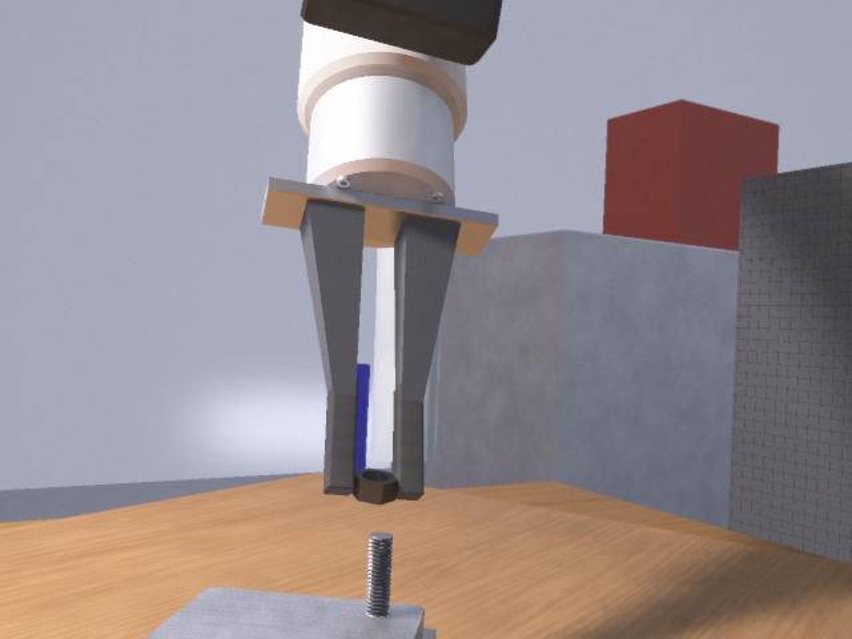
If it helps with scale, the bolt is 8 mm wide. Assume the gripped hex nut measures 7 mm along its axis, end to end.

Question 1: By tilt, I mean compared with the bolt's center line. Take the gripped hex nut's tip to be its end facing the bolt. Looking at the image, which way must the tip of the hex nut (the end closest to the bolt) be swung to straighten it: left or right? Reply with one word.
right
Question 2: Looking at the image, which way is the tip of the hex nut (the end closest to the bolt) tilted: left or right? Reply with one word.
left
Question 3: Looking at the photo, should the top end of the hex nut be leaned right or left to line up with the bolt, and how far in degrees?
Left, 5.6°
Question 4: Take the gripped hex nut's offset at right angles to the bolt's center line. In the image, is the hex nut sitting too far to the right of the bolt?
No
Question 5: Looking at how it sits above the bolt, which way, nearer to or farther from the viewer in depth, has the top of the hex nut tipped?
Toward the viewer
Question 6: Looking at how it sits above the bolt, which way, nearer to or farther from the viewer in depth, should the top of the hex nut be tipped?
Away from the viewer
